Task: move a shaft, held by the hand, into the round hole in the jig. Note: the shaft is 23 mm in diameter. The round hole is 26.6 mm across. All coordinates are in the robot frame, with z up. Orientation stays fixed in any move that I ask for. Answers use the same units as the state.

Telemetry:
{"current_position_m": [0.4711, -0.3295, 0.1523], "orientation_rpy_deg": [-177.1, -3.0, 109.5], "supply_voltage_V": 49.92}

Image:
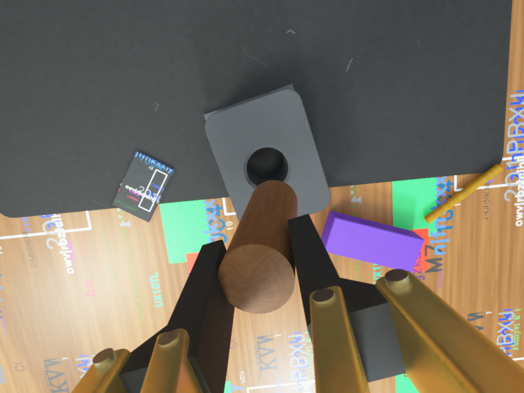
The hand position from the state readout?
[0.4711, -0.3295, 0.1523]
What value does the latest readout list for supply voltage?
49.92 V
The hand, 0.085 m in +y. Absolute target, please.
[0.4711, -0.2445, 0.1523]
